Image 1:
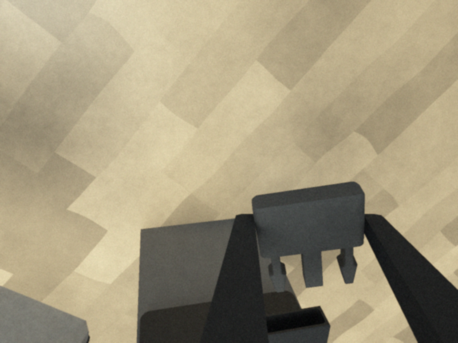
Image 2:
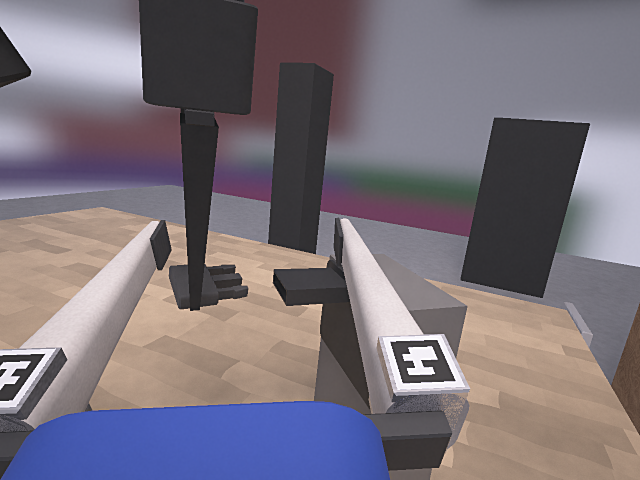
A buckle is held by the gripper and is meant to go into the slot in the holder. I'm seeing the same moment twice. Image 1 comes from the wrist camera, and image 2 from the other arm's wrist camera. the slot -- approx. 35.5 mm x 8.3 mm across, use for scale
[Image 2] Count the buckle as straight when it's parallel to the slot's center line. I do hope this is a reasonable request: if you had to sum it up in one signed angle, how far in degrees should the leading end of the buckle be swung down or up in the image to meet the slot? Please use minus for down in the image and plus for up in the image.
-4°
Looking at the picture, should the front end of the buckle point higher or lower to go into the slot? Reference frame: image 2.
lower
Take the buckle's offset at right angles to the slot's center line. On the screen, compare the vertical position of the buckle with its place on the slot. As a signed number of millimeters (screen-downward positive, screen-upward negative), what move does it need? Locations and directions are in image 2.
+5.7 mm
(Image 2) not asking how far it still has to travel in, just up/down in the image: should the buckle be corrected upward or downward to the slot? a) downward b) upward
a
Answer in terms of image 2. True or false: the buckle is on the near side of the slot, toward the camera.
False
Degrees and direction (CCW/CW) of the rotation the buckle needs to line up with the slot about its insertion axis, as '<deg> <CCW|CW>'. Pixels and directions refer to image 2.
11 CCW
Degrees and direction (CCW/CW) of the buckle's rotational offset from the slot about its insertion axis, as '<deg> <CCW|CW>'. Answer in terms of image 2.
11 CW
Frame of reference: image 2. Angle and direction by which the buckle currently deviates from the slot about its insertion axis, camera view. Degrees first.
11° clockwise
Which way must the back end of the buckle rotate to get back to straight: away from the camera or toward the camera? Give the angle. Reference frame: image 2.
Away from the camera, 10°
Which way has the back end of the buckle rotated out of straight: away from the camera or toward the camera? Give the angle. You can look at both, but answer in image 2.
Toward the camera, 10°
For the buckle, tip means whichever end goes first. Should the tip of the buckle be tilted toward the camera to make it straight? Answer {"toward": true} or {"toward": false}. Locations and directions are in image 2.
{"toward": true}
